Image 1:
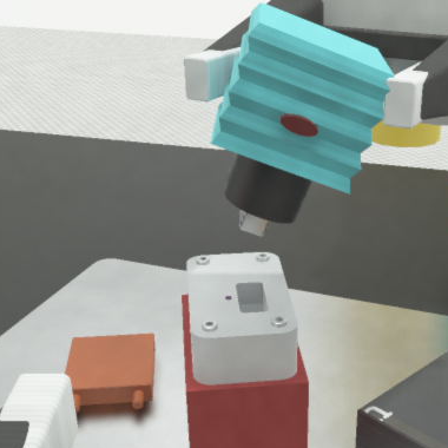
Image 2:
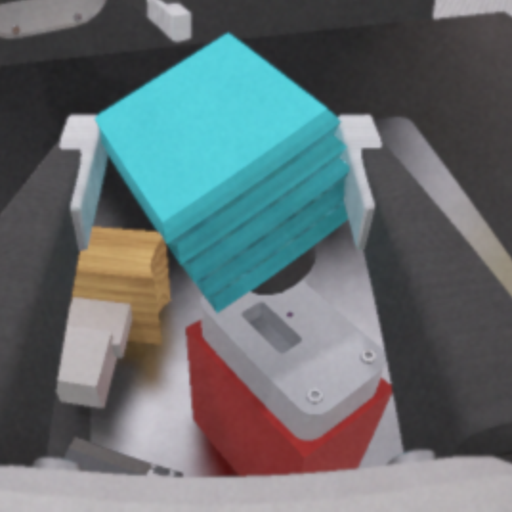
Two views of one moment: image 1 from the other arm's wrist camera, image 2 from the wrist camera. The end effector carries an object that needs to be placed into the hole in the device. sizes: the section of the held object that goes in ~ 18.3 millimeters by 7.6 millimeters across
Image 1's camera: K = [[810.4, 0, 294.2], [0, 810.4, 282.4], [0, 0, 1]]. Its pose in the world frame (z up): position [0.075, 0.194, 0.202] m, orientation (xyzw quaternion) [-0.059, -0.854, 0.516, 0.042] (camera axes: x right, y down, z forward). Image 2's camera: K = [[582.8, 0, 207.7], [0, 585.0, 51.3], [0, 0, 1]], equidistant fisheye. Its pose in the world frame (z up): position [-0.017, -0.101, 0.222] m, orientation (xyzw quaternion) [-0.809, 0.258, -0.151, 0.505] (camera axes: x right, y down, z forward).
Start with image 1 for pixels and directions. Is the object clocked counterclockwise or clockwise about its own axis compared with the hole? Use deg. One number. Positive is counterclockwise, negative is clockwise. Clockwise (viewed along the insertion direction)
-7
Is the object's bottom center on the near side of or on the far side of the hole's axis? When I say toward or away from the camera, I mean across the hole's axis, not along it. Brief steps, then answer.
Image 1: bottom at (251, 221), hole at (251, 296)
Image 2: bottom at (269, 258), hole at (271, 326)
Let g be the gap along the axis, d the offset away from image 1's camera, and s the offset to the right in image 1
s ≈ 0.3 mm
In image 1 it looks 21.9 mm out along the axis: 0.88 g + 0.48 d = 21.9
In image 2 it looks 17.9 mm out along the axis: 0.6 g - 0.63 d - 0.5 s = 17.9
Solving: g = 26.7 mm, d = -3.3 mm
=> near side
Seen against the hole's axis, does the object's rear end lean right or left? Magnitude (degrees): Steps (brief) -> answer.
Bottom at (251, 221)
50 mm back along its center line: (315, 56)
If it were straight, that would be at (248, 44)
The difference has a component of 67.1 px right
At about 3.8 px/mm, that's 67.1 / 3.8 = 17.7 mm
Its rear end leans asin(17.7 / 50) = 21° that way, so its bottom points left
=> right, 21 deg
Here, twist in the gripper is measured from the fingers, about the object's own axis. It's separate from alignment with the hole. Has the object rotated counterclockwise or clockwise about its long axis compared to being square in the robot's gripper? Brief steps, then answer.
Across its bottom, its midline runs from (239, 217) to (263, 225)
Square in the fingers, that would run from (241, 215) to (261, 227)
So it's rolled about 30° counterclockwise
=> counterclockwise
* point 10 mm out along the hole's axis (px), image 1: (251, 267)
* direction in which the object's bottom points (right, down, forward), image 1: [-0.36, 0.84, 0.41]
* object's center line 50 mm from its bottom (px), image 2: (209, 133)
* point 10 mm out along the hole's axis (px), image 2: (273, 305)
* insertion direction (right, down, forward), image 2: [0.02, 0.90, 0.44]
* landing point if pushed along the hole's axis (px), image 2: (264, 319)
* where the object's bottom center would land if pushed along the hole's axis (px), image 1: (252, 302)
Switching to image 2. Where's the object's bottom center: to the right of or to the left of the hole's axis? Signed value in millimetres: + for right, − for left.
-2.2
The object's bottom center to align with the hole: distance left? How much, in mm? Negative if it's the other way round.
-2.2
